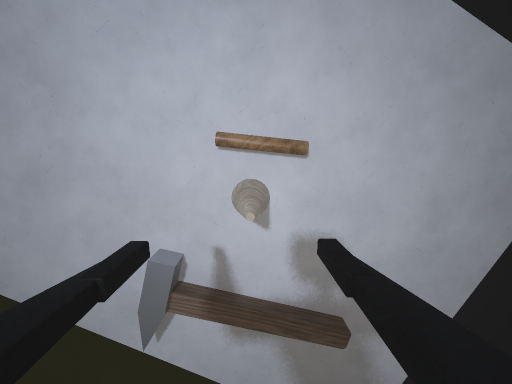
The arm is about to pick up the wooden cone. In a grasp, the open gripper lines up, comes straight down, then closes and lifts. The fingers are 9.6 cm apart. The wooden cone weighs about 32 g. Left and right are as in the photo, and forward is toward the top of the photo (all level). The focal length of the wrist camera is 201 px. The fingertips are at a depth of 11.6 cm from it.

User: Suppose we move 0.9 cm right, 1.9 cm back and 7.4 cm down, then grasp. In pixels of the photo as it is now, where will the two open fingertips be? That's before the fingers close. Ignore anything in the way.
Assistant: (199, 232) and (300, 231)

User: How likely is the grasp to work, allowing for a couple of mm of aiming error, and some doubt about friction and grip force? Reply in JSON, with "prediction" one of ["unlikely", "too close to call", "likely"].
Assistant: {"prediction": "unlikely"}
